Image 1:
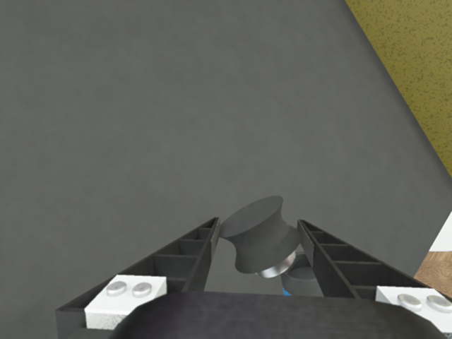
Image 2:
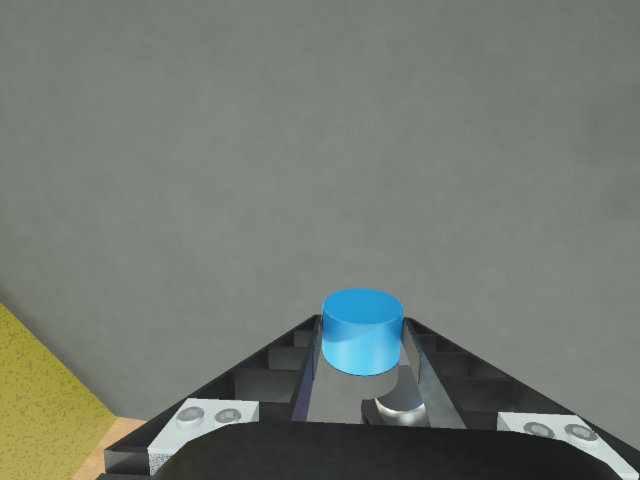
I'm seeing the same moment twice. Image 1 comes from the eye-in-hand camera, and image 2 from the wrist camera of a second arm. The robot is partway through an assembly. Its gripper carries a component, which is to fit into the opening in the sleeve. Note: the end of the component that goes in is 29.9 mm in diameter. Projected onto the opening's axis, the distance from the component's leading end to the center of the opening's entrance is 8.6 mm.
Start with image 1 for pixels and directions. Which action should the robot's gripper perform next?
Swing the component's rear end 17.9 deg right, pivoting on its leading end. Move the component 19.6 mm right and 8.8 mm away from the camera. Then slide it straight in.

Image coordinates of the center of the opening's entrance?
[305, 264]

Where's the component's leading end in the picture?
[275, 262]

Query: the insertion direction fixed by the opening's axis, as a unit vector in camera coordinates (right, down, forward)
[0.19, 0.97, 0.13]

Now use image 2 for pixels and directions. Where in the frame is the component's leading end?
[402, 386]

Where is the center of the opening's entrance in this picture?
[359, 372]

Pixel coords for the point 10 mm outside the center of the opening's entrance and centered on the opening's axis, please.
[359, 389]

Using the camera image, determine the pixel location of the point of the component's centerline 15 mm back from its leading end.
[407, 407]

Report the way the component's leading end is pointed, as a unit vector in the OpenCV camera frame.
[-0.28, -0.88, -0.38]

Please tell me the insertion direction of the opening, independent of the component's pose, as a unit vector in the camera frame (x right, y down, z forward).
[0.01, -0.96, -0.29]

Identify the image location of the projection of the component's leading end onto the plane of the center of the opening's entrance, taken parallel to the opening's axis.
[403, 372]

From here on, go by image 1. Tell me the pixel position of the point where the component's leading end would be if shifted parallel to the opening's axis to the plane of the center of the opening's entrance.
[277, 274]
